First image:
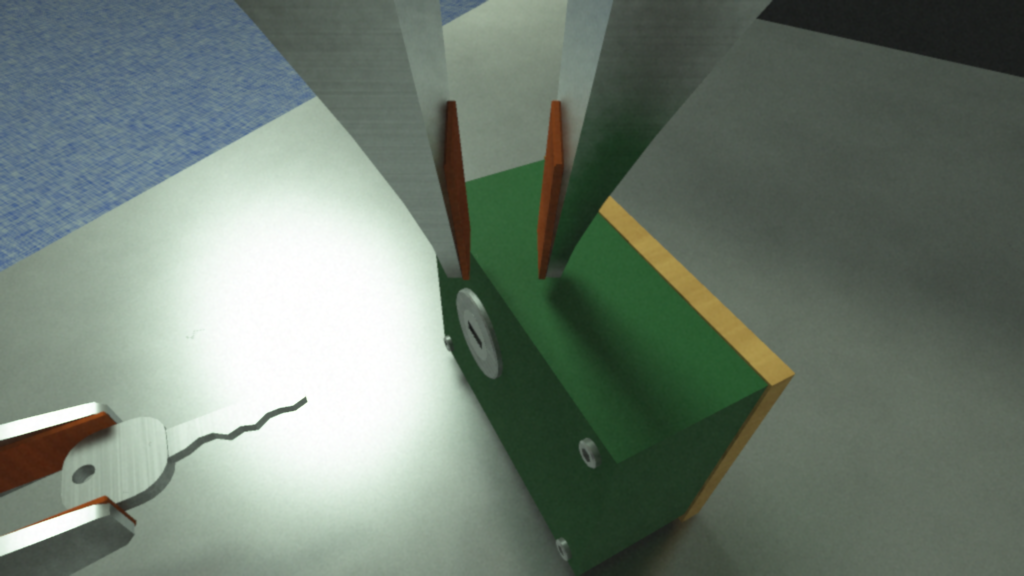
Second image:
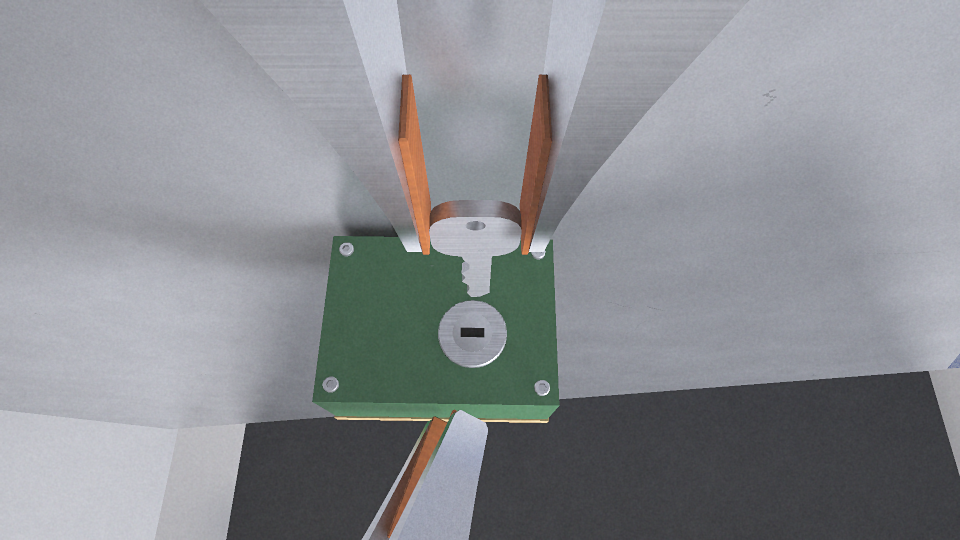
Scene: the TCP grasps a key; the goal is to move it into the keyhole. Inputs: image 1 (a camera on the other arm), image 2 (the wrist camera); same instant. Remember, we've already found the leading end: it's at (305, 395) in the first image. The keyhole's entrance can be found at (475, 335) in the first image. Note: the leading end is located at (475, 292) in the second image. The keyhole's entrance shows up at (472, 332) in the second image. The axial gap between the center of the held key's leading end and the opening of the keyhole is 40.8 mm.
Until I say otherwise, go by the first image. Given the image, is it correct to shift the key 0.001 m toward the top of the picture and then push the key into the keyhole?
No. That move goes the wrong way. Shift the key 0.001 m toward the bottom of the picture. Then slide it straight in.
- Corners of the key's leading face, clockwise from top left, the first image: (303, 388), (306, 394), (308, 402), (305, 395)
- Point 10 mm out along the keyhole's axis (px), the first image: (437, 349)
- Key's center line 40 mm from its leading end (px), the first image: (101, 473)
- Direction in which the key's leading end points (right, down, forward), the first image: [0.89, -0.33, 0.33]
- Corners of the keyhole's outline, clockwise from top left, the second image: (460, 327), (484, 327), (484, 337), (460, 337)
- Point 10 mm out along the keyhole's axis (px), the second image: (472, 323)
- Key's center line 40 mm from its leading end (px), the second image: (475, 222)
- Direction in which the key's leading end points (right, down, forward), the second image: [-0.01, 0.38, 0.92]
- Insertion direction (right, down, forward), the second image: [-0.01, 0.38, 0.92]
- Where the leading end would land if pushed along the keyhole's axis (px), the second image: (475, 334)
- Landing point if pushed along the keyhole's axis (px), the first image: (473, 330)
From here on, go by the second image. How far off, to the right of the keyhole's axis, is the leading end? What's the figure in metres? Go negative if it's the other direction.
0.001
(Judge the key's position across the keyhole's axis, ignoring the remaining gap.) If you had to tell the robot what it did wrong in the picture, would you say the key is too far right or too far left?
I'd say it's too far right.
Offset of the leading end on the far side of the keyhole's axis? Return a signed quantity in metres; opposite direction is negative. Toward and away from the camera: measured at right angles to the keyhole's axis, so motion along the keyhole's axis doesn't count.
-0.001
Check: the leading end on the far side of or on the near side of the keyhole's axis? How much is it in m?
Near side, 0.001 m
